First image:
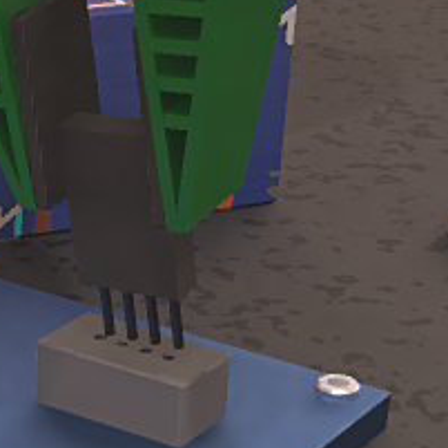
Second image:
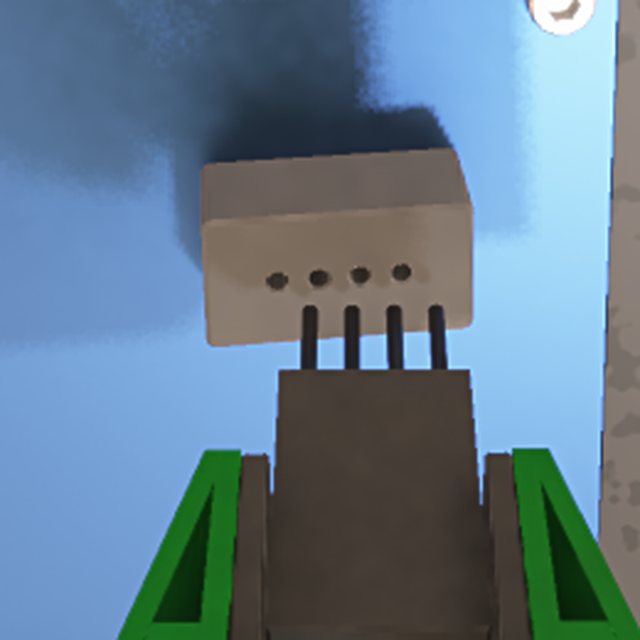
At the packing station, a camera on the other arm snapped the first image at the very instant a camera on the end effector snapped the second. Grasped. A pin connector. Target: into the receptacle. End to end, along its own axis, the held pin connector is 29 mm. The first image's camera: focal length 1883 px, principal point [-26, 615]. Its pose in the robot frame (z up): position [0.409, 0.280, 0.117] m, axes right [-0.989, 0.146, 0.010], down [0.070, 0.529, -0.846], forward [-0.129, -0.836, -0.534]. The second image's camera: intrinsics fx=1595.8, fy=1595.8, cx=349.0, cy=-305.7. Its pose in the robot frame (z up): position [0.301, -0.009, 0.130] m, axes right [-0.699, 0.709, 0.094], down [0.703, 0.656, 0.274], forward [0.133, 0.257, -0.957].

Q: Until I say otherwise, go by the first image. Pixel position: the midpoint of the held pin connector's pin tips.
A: [144, 340]
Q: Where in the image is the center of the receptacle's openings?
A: [133, 346]
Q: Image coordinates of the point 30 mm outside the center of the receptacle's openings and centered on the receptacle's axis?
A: [147, 121]
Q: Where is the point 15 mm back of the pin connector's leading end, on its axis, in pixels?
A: [131, 233]
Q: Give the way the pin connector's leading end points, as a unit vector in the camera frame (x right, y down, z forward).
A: [0.16, 0.80, 0.58]
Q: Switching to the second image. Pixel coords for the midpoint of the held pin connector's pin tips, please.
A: [373, 310]
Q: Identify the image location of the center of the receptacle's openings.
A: [340, 278]
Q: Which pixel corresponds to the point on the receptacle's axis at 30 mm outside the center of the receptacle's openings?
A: [379, 560]
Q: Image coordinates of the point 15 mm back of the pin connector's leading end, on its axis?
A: [375, 465]
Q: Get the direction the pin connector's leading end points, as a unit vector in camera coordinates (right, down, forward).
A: [0.00, -0.42, 0.91]
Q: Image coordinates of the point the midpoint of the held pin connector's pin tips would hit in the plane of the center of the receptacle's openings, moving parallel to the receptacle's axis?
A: [370, 293]
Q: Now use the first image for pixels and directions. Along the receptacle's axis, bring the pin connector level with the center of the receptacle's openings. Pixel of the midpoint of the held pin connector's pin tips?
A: [143, 355]
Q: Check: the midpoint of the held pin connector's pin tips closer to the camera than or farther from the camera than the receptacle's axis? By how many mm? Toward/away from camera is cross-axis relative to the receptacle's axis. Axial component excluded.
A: 3 mm closer
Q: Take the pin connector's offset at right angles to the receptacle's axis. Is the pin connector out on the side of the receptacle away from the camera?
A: No
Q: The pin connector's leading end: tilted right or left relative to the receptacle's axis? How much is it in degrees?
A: 9.3° right
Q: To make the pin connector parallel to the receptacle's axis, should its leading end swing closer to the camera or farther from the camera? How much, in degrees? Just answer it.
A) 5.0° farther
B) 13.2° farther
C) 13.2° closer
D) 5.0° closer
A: D
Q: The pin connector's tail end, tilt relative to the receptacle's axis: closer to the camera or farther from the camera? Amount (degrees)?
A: 5.0° closer
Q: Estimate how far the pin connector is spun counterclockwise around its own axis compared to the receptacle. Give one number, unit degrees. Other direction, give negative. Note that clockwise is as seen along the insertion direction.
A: 0.0
